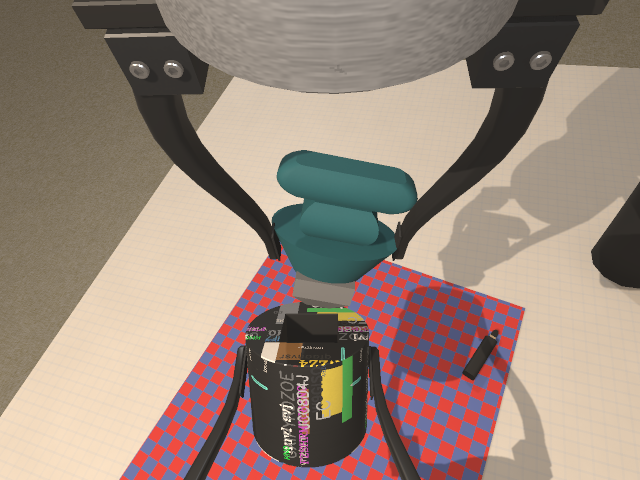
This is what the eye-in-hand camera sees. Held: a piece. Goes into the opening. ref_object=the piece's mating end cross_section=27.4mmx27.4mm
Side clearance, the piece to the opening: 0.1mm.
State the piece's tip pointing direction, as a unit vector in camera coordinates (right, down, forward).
[-0.17, 0.78, 0.60]
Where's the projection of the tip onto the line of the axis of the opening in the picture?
(309, 304)
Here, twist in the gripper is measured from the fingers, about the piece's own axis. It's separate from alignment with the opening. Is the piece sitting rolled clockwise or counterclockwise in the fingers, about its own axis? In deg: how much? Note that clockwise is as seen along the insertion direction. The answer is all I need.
Clockwise, 2°
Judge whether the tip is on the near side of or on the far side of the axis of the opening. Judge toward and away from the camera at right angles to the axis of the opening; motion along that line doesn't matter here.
Far side
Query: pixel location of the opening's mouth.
(310, 327)
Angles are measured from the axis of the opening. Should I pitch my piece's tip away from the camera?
No.
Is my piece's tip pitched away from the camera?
Yes.
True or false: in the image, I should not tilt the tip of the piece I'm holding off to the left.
True
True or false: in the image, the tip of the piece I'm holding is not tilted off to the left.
False
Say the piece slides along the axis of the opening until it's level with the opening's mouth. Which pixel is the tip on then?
(318, 320)
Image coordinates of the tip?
(318, 298)
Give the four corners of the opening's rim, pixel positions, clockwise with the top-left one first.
(286, 313), (337, 314), (337, 342), (279, 341)
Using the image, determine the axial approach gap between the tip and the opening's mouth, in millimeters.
12.8 mm
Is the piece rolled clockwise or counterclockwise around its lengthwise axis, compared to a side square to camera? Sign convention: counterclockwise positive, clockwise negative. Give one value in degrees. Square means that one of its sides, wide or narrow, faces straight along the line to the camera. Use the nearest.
6
